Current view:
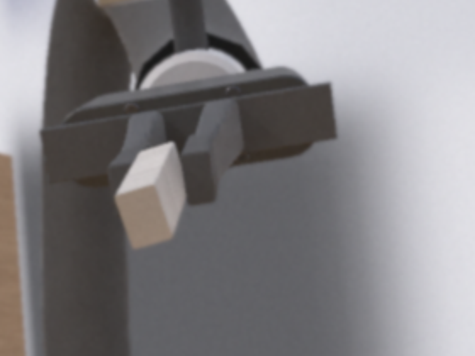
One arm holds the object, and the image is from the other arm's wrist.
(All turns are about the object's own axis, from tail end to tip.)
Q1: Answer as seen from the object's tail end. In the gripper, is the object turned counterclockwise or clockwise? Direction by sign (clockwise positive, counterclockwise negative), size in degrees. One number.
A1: 9

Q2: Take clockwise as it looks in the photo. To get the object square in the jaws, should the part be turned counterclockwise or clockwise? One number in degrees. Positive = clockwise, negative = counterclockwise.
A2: 9

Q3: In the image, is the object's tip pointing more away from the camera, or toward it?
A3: toward
